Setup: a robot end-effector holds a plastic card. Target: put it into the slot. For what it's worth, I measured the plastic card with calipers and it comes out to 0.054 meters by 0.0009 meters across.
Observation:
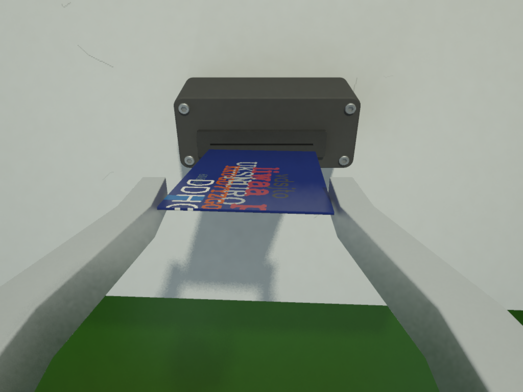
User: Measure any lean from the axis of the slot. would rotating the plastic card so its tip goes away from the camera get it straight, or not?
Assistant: no
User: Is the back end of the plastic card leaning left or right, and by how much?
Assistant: Left, 4°
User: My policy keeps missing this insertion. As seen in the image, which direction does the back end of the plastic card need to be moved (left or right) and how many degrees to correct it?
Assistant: Right, 4 degrees
